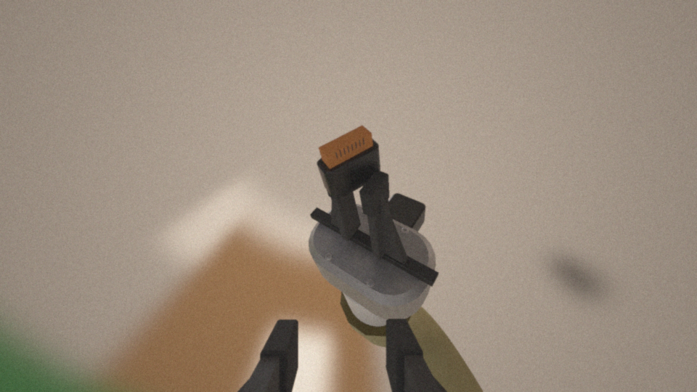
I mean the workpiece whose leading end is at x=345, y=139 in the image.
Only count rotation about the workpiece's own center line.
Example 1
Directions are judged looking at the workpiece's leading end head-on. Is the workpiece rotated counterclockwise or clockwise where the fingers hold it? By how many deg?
clockwise, 23 deg
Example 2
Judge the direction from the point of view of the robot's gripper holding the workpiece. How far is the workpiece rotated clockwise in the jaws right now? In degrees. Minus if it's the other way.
-23
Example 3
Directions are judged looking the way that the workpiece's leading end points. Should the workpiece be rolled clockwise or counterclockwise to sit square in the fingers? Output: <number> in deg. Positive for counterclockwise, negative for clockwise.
-23
